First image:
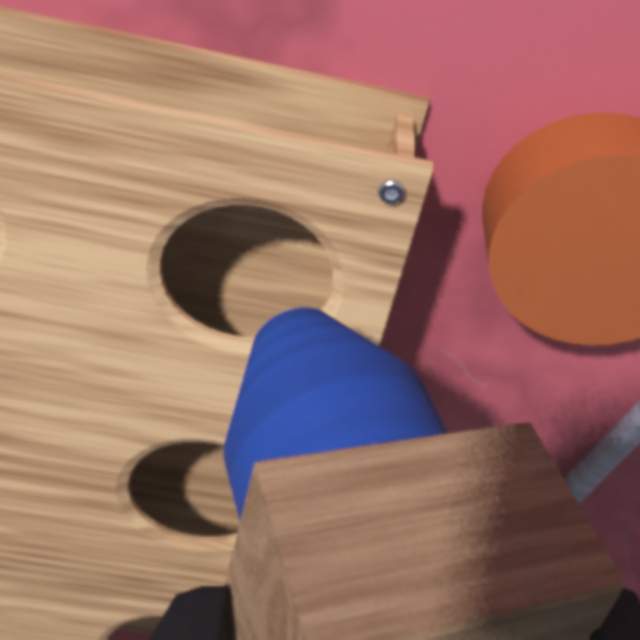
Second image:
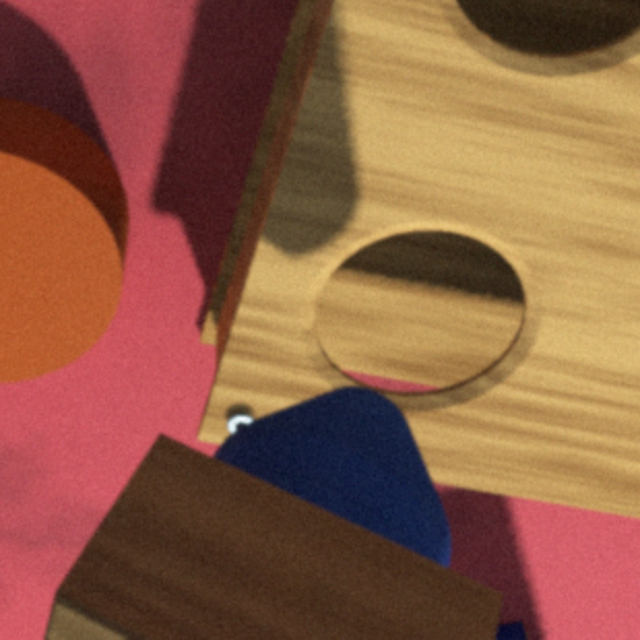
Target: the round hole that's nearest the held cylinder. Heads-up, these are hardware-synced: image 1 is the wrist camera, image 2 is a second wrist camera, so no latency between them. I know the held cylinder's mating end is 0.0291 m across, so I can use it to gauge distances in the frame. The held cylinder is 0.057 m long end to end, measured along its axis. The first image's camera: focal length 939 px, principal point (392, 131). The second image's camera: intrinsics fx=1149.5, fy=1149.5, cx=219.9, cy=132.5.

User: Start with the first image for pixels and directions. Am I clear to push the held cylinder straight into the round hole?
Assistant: Not yet. Swing the held cylinder's rear end 21 deg left, pivoting on its tip. Shift the held cylinder 9.2 mm left and 4.9 mm away from the camera. Then slide it straight in.
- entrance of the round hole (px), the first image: (245, 280)
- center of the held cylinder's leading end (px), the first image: (293, 338)
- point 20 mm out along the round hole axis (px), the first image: (227, 363)
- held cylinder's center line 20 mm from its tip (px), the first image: (333, 443)
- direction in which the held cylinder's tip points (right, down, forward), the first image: [-0.35, -0.55, 0.76]
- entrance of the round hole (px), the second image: (420, 321)
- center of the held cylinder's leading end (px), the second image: (361, 428)
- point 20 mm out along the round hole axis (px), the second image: (445, 424)
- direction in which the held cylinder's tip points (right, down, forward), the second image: [0.35, -0.38, 0.86]
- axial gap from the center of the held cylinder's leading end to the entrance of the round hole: 17.7 mm
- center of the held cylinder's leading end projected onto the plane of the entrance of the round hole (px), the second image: (348, 338)
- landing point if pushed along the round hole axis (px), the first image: (303, 266)
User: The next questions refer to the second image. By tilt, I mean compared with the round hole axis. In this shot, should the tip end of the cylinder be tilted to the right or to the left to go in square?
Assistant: It should be tilted to the left.
